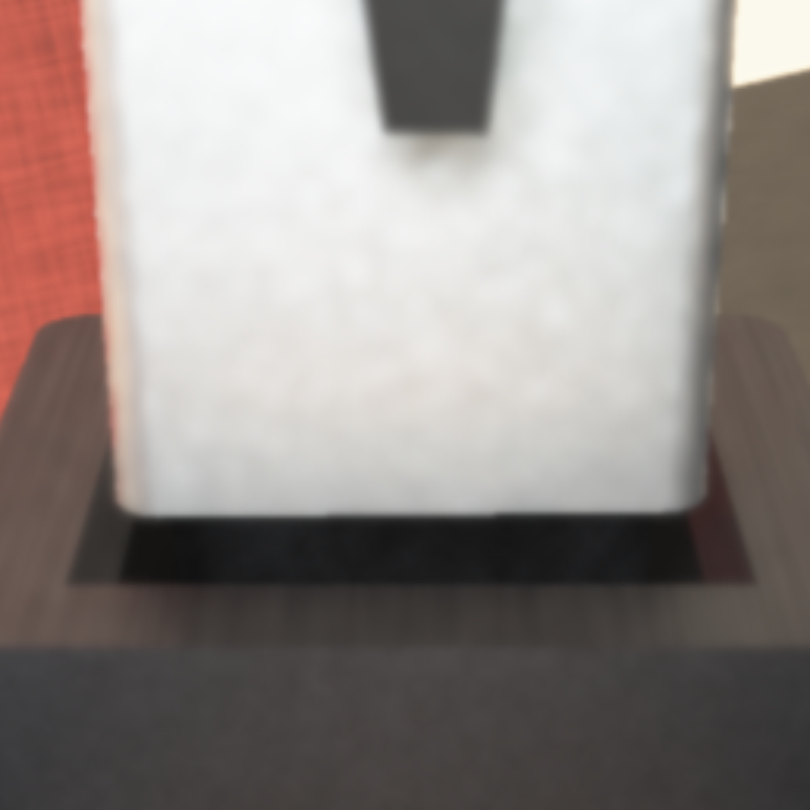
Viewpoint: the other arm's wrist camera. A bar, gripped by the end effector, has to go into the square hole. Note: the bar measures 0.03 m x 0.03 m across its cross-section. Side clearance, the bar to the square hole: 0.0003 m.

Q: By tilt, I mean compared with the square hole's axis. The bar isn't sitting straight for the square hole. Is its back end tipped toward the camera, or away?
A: Toward
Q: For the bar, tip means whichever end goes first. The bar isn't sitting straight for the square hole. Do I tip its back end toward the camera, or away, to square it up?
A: Away
